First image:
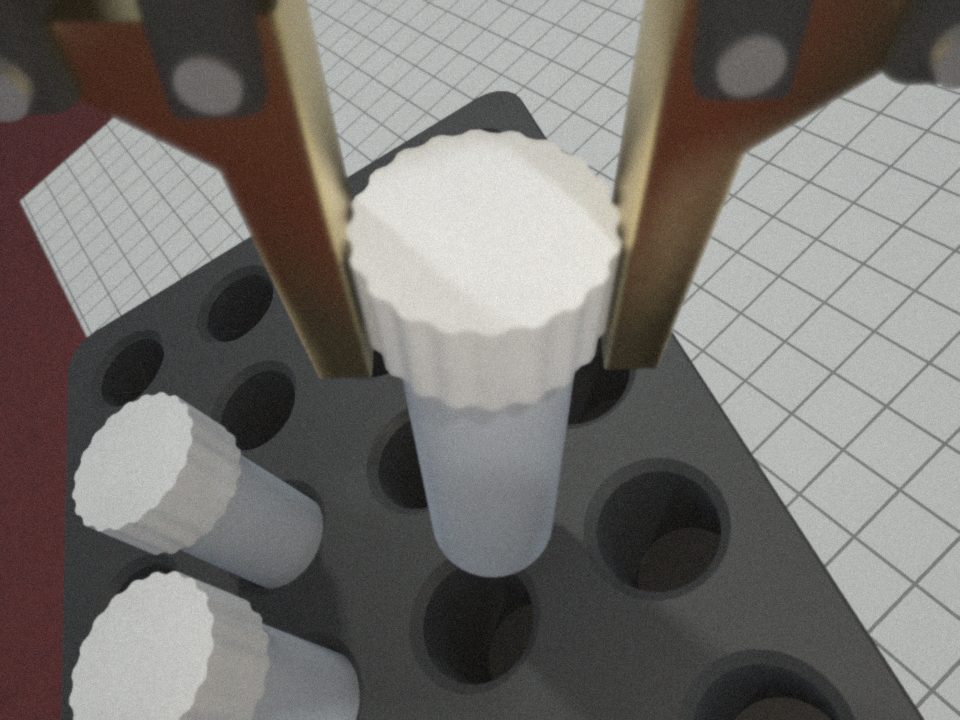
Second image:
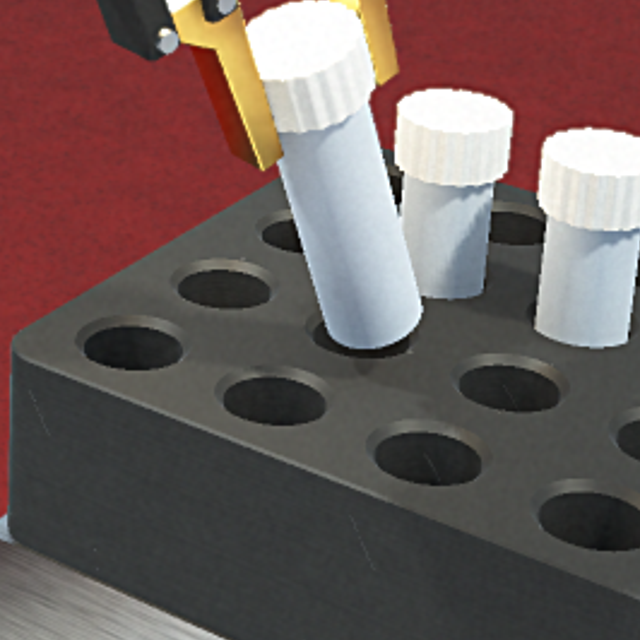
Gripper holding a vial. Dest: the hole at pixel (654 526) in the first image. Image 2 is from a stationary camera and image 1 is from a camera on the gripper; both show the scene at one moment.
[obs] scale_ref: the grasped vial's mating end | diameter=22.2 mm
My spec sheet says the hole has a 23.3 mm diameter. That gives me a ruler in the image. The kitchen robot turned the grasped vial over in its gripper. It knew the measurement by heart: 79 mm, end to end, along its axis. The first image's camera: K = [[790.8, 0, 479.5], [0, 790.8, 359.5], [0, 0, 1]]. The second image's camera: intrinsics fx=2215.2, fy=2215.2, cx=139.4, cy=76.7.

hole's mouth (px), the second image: (275, 394)
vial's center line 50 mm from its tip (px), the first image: (488, 377)
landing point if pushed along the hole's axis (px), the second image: (370, 365)
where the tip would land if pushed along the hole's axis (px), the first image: (516, 540)
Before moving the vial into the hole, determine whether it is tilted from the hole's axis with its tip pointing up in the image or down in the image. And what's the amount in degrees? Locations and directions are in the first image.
down, 1°
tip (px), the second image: (374, 318)
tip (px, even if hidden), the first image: (492, 519)
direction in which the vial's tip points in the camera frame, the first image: [0.03, 0.55, 0.84]
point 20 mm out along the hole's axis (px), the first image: (626, 486)
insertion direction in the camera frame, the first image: [0.40, 0.49, 0.77]
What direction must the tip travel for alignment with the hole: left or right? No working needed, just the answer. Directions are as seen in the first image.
right
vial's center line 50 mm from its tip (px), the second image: (327, 148)
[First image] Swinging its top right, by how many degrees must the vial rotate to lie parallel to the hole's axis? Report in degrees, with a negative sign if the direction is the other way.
-22
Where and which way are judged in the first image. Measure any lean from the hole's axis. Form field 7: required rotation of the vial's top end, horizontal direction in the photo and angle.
Left, 22°
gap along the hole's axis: 12.3 mm
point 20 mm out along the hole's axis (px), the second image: (280, 314)
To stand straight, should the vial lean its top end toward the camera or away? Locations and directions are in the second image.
away
